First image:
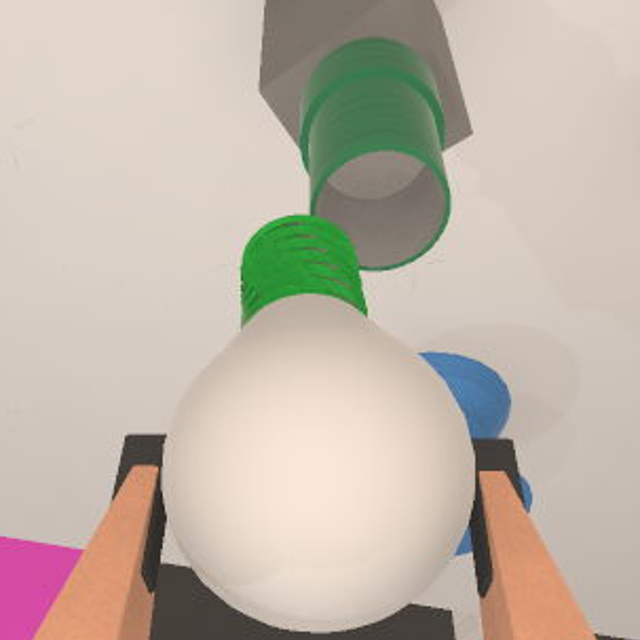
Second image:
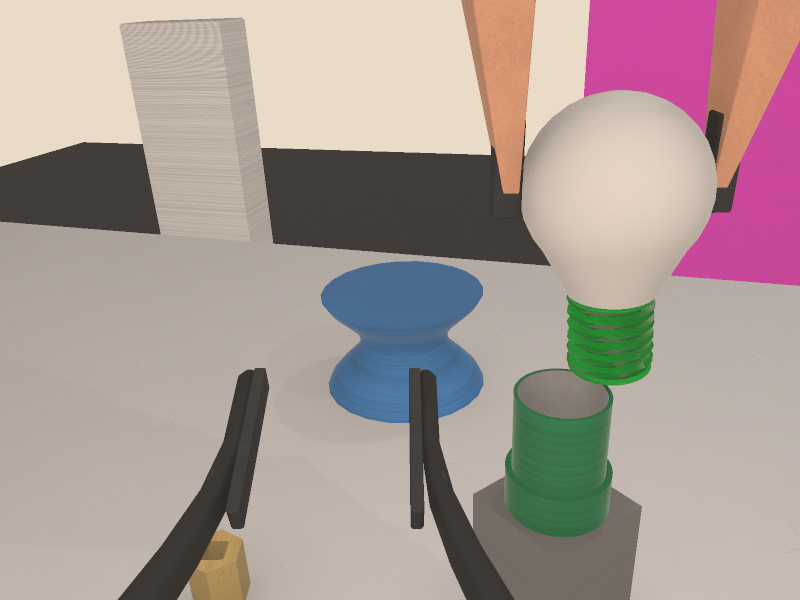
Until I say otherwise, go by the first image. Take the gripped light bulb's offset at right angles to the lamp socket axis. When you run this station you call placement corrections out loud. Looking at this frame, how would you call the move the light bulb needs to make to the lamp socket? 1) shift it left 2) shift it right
2
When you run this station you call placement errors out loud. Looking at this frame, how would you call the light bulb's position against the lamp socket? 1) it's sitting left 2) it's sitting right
1
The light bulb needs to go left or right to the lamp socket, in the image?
Right
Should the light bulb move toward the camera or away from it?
toward
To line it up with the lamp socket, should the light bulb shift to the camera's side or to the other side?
the camera's side
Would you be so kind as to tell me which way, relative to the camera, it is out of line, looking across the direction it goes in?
Away from the camera
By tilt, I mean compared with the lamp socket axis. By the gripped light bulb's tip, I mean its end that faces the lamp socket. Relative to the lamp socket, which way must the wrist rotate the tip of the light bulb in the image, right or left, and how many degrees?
Right, 3 degrees
